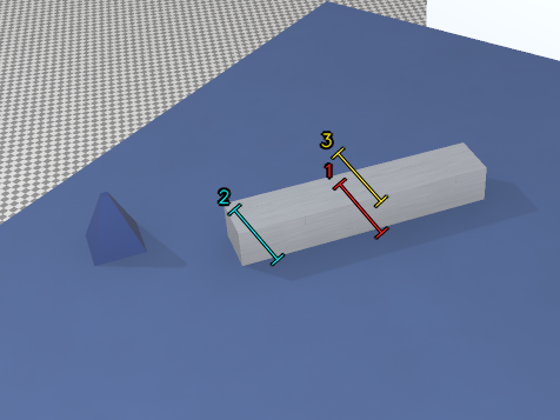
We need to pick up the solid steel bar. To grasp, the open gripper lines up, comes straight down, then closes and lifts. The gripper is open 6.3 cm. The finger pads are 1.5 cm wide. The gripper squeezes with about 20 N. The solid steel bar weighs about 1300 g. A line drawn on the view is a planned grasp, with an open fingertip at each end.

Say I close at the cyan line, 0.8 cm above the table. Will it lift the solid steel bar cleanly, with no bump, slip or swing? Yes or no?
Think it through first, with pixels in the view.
Open fingertips: [234, 209] and [277, 259]
Way in: clear.
The fingers overlap it by 1.9 cm from their tips.
Width at the pads: 3.5 cm
Once gripped, the pads press on it about 10° from head-on.
Weight: about 1300 g
Center of mass: [358, 201], 7.4 cm horizontally from the middle of where it's gripped
That's more twist than the pads can resist.
Answer: No
